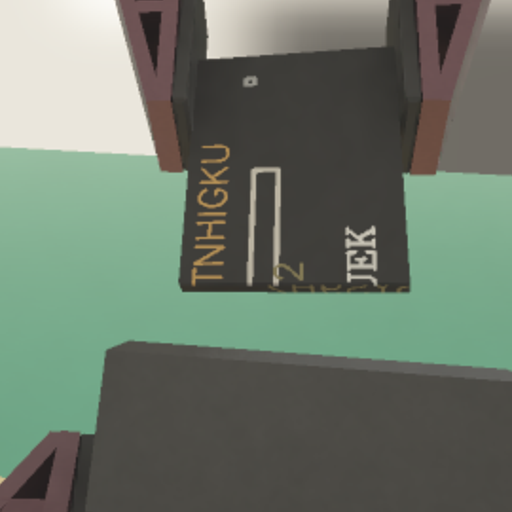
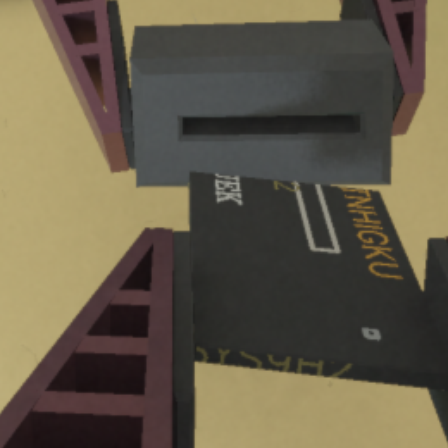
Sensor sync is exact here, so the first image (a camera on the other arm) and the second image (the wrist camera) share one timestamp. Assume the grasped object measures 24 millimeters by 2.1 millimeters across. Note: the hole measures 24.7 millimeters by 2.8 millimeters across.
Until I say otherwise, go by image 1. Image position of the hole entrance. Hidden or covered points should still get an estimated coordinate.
(293, 385)
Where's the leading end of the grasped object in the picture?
(291, 289)
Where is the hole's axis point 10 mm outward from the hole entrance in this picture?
(294, 291)
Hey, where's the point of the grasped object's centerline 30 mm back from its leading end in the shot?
(293, 69)
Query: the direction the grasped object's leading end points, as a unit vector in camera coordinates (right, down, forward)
[-0.14, 0.81, -0.56]
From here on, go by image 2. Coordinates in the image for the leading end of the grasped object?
(282, 187)
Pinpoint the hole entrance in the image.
(271, 127)
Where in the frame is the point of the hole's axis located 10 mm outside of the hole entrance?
(278, 161)
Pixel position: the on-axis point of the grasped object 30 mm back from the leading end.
(320, 353)
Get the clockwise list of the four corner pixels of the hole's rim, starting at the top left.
(182, 119), (361, 116), (361, 135), (183, 137)
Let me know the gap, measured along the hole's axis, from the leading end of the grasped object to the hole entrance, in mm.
11.6 mm
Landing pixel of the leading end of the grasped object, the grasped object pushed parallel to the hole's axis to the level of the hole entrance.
(273, 145)
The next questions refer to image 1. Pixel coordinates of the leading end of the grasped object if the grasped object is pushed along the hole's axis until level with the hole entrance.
(289, 395)
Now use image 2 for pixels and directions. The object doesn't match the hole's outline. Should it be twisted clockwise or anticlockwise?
anticlockwise
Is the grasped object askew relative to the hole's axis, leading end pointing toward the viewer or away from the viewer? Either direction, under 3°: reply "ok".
ok
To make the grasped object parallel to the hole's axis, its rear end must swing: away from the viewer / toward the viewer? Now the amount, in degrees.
toward, 1°
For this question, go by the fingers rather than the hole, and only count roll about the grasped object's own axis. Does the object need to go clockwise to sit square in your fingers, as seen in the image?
No
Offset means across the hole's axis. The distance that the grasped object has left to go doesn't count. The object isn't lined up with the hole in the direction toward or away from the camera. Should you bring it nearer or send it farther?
Nearer
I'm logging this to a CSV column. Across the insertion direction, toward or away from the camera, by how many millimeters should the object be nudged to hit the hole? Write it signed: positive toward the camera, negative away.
2.8
